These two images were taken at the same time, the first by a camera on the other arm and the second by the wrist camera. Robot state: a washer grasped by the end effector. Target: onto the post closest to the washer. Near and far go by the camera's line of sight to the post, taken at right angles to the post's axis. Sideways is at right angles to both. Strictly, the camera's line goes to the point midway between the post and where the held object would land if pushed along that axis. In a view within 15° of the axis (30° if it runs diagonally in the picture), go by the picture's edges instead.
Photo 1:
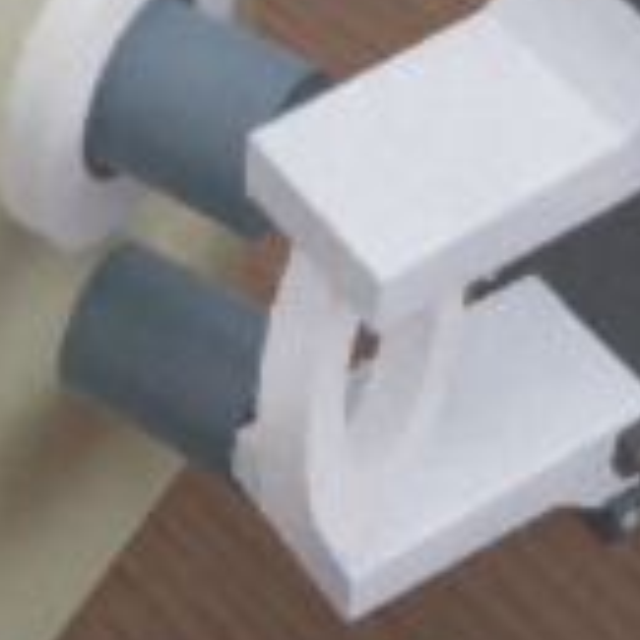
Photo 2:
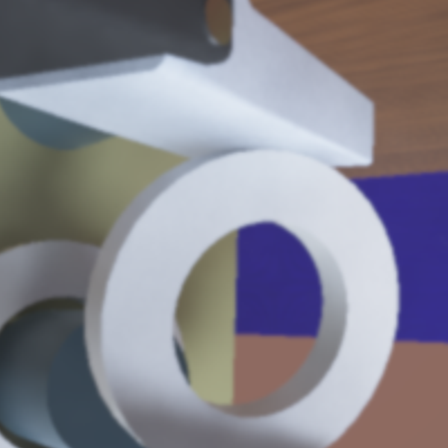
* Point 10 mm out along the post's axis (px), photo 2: (156, 394)

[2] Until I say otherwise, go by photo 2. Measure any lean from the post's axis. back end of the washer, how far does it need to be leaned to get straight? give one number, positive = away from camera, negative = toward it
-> +4°
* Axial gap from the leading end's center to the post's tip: 13.9 mm
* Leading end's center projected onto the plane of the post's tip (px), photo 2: (191, 311)

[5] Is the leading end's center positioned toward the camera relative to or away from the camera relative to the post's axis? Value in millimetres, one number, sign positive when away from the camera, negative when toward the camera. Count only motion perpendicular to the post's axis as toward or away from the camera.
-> 9.9
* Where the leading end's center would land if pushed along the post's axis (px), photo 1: (237, 278)
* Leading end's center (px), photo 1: (341, 335)
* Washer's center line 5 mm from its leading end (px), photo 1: (382, 348)
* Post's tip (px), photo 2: (122, 388)

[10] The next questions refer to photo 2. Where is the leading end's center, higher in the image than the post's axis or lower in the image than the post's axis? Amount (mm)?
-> Higher, 12.2 mm

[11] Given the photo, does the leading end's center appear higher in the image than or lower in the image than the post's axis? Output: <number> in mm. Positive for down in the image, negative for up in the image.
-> -12.2
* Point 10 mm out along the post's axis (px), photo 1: (362, 192)
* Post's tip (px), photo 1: (287, 154)

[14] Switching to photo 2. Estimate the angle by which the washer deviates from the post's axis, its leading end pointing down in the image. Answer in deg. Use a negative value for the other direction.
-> -11

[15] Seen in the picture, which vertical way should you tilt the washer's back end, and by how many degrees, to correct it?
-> Up, 11°
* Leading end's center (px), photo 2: (243, 312)
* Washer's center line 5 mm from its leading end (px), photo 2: (261, 319)
